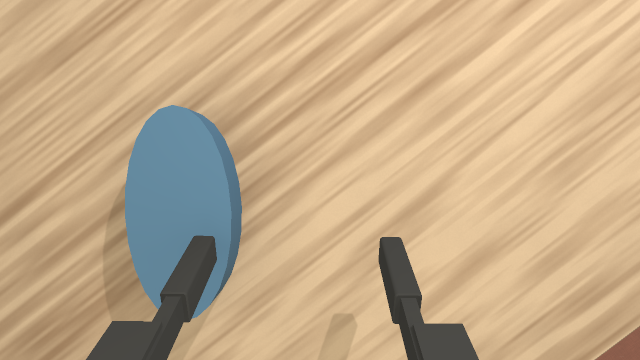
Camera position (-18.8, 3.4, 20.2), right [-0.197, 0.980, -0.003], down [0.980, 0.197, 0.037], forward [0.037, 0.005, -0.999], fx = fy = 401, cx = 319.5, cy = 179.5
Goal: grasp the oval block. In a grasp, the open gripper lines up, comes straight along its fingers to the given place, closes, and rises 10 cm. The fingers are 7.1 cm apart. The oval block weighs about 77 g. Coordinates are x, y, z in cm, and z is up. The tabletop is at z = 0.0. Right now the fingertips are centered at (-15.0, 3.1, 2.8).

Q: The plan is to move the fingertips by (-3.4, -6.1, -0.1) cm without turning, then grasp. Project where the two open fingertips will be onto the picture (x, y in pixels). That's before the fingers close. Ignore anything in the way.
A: (94, 143) and (257, 144)

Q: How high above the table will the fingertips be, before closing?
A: 2.7 cm

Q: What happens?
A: The fingers miss it, and close on air.

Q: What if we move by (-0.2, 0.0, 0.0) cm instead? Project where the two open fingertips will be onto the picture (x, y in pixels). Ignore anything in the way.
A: (217, 242) and (380, 244)

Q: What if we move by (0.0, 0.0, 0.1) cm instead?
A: (215, 249) and (379, 250)

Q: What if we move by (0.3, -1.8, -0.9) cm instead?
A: (181, 243) and (336, 244)

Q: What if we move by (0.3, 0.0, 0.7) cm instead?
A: (210, 259) and (379, 260)

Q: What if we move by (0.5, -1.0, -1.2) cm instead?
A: (200, 248) and (352, 250)

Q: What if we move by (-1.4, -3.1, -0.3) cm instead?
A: (156, 202) and (316, 203)
